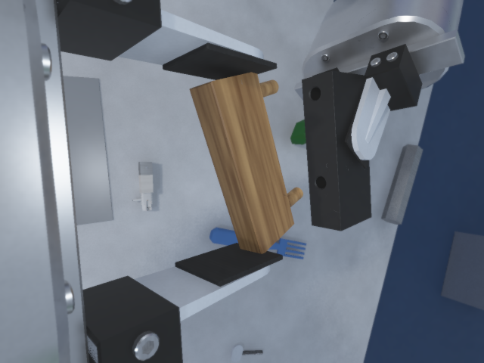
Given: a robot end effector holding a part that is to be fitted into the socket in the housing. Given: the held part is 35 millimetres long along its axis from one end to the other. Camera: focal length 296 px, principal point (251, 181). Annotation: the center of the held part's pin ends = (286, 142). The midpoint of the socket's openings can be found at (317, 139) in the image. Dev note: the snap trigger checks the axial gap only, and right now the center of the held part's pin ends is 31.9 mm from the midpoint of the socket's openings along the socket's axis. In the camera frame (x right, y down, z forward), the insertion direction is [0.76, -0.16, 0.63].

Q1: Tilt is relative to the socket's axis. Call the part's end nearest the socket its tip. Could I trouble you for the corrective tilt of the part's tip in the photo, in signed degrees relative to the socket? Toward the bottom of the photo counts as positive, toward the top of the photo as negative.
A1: +14°

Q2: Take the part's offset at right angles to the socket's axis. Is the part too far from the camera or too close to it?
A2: Too close to the camera, by 9.7 mm.

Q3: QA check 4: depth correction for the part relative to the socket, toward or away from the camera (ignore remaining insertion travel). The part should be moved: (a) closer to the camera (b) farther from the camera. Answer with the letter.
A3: b

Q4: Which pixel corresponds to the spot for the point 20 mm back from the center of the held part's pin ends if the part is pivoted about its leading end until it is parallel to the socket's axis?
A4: (247, 146)

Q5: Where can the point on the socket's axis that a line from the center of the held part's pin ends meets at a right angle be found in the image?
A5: (269, 144)

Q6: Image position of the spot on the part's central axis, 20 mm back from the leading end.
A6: (256, 159)

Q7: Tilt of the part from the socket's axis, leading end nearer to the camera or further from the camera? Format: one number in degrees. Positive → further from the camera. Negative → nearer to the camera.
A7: +9

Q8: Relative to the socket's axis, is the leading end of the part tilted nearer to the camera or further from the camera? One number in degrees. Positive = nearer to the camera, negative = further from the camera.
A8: -9

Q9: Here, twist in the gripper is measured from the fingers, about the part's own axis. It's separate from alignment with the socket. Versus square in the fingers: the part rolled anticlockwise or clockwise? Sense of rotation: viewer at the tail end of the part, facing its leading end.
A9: anticlockwise

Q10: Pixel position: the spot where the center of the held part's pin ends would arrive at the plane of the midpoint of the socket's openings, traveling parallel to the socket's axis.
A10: (334, 137)
